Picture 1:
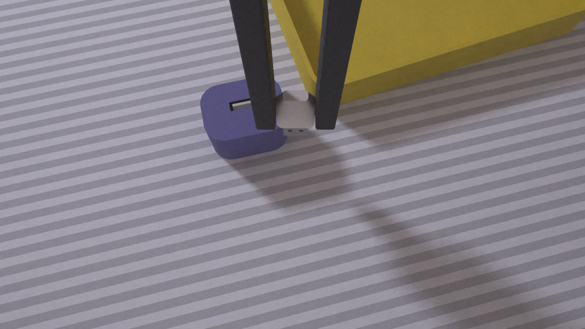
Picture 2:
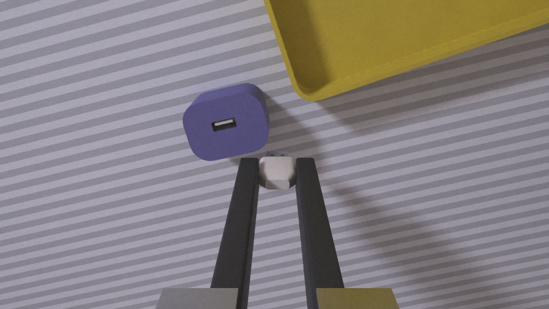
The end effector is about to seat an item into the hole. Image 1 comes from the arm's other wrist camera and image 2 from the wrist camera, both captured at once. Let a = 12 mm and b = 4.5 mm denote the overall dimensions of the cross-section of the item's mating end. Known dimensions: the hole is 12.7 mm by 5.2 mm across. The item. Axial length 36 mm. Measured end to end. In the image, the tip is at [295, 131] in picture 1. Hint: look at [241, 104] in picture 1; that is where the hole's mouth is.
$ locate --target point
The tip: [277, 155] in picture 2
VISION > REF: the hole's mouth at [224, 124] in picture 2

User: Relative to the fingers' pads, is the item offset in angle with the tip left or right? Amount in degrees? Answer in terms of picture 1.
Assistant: 0.0°

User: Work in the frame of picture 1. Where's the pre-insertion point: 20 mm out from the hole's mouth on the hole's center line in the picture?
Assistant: [236, 84]

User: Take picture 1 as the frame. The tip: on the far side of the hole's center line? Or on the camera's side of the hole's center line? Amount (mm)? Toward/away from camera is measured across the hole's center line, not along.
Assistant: Camera's side, 20.1 mm

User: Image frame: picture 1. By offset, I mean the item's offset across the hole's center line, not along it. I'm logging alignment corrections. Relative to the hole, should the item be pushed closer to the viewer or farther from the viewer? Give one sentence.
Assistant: It should be pushed farther from the viewer.

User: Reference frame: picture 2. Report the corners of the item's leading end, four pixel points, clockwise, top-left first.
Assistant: [265, 151], [288, 151], [288, 159], [266, 159]

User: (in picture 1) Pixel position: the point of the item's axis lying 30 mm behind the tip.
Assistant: [295, 102]

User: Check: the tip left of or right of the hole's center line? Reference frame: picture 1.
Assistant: Right

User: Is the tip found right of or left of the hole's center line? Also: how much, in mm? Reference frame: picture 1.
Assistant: Right, 25.1 mm

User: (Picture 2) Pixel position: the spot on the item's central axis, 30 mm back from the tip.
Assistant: [277, 178]

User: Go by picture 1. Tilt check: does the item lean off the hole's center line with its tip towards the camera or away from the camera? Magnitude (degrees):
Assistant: 0.0°

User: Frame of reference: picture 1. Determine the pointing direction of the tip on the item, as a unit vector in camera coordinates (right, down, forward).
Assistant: [0.00, 0.34, 0.94]

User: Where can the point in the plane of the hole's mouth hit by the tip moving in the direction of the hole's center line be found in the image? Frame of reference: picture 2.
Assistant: [277, 153]

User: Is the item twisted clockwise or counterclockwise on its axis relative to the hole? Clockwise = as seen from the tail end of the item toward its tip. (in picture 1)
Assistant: Clockwise

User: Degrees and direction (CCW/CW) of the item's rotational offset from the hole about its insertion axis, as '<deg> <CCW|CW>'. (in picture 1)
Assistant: 13.4 CW

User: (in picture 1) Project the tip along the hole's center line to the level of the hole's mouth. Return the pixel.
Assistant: [295, 133]

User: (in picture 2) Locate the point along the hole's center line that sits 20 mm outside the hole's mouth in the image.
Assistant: [218, 136]

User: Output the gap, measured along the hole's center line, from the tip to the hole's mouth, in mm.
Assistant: 2.1 mm
